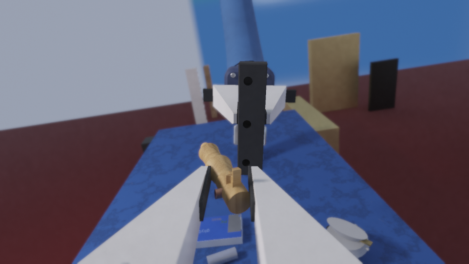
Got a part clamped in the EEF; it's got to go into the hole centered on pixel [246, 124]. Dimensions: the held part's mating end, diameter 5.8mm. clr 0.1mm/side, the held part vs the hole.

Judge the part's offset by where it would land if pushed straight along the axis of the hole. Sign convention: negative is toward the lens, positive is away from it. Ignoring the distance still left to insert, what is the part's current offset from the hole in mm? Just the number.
16
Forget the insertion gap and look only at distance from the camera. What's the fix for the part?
Move it toward the camera.
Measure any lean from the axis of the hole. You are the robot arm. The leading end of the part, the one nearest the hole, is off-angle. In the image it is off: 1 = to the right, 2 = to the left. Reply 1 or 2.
2
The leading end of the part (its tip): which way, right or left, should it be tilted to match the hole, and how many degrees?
Right, 25°
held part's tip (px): (205, 146)
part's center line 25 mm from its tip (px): (216, 164)
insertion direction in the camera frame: [0.08, -0.34, 0.94]
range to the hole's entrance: 18.1 cm
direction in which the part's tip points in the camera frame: [-0.35, -0.34, 0.87]
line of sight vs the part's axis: 28 degrees
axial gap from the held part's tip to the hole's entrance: 22 mm
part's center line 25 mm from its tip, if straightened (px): (196, 164)
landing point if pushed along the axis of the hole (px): (211, 134)
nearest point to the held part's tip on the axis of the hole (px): (245, 135)
